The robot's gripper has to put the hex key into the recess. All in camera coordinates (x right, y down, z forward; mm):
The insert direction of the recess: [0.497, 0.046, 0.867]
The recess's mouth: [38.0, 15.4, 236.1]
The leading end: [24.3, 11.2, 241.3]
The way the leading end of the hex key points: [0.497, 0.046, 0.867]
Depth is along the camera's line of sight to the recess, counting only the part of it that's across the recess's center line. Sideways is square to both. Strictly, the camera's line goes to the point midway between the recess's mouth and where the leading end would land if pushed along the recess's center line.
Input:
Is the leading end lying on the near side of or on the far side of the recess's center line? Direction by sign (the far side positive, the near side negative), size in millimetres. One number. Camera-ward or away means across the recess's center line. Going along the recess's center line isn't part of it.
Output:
+14
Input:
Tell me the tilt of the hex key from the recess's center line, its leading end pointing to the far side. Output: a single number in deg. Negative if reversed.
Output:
0
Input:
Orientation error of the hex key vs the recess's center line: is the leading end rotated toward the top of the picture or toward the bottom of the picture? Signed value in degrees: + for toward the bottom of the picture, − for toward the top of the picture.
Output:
0
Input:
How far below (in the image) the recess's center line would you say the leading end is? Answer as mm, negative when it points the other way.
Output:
-5
